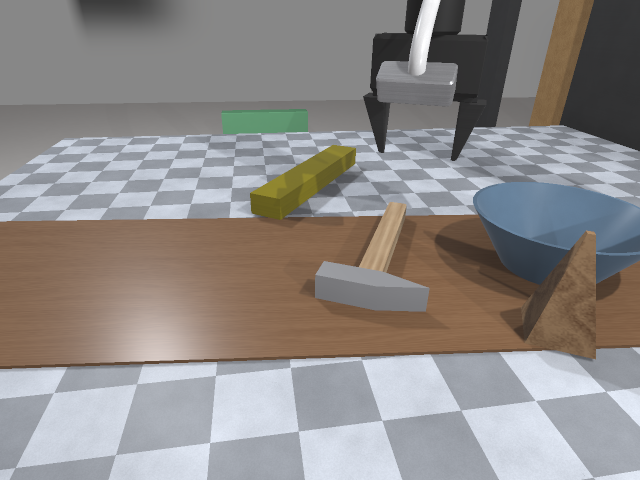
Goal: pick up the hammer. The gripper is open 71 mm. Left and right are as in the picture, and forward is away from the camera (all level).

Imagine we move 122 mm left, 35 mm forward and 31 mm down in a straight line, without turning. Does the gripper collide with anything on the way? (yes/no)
no
